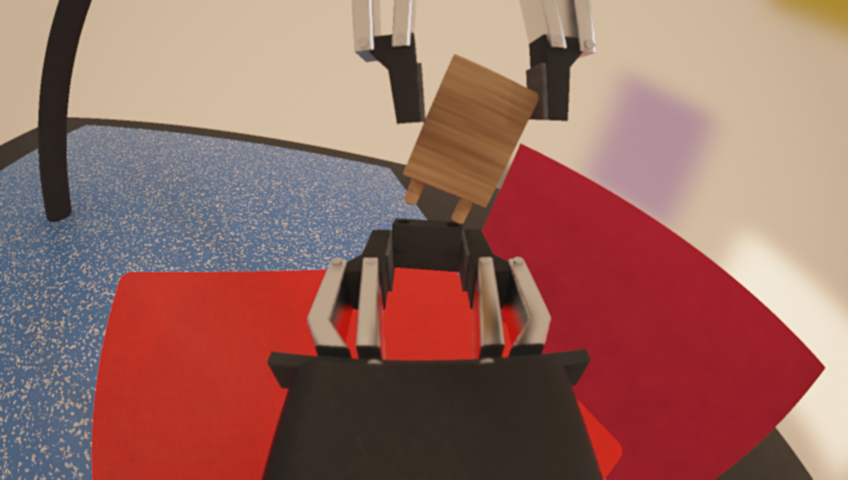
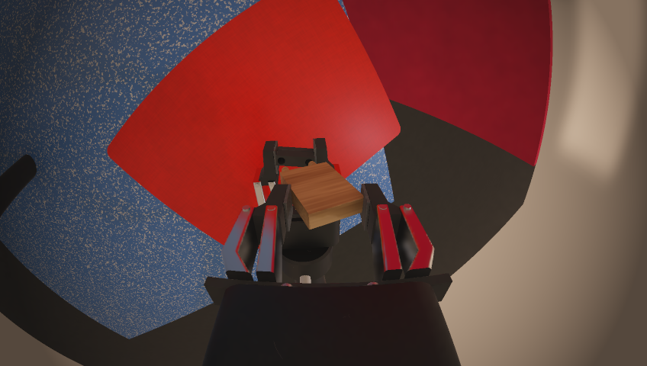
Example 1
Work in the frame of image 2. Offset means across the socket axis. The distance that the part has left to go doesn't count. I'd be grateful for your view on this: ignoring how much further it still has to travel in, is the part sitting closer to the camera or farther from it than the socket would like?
farther

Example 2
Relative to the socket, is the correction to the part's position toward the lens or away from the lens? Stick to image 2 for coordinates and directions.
Toward the lens

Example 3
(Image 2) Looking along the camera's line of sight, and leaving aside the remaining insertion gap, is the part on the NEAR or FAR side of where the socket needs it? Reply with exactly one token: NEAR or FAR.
FAR

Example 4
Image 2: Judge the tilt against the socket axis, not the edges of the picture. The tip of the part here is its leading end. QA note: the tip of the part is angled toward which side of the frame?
Left

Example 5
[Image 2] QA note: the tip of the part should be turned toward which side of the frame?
Right

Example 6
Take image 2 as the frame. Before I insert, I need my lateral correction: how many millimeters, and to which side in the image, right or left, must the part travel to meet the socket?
3 mm, left

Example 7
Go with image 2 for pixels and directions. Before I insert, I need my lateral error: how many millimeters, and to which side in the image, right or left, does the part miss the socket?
3 mm, right

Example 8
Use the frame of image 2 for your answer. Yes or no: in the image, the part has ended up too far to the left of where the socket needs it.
No

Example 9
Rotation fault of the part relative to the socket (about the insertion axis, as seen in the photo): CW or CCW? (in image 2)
CCW
